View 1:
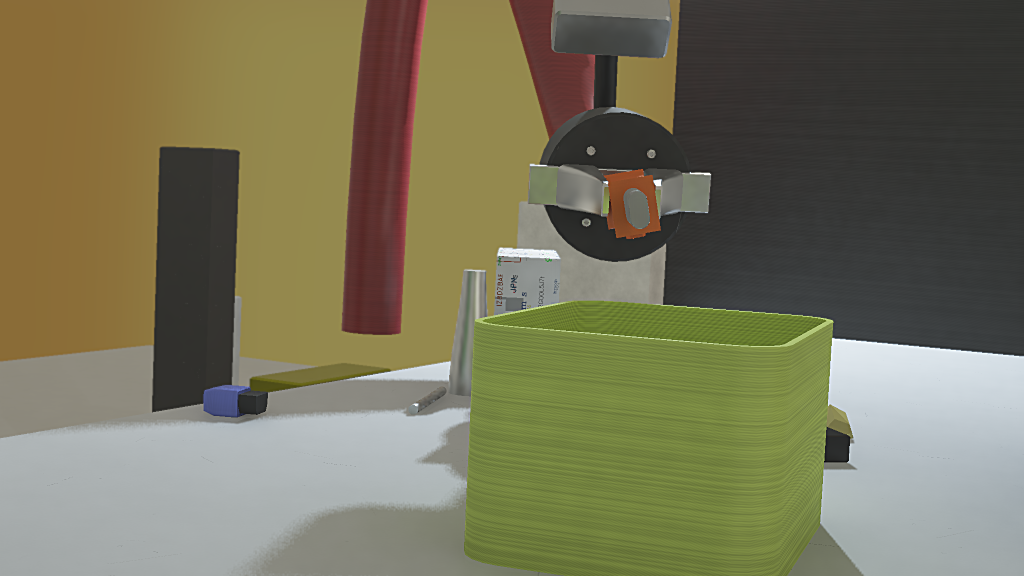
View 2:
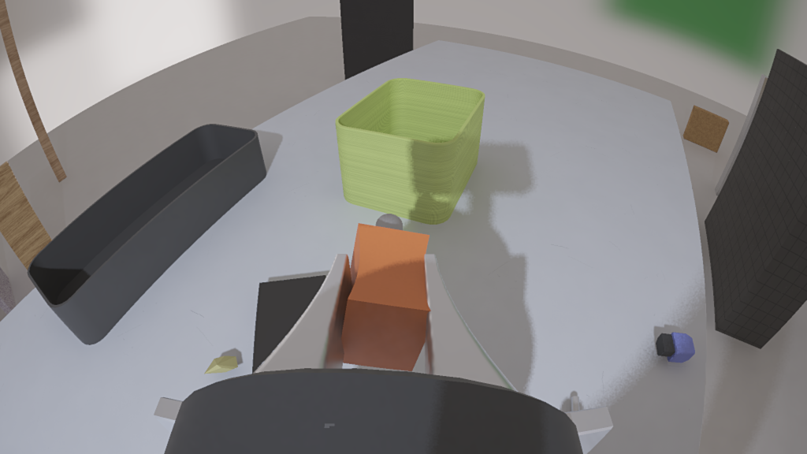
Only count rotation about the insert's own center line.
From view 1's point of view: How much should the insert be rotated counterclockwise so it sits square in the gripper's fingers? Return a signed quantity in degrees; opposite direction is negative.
-13
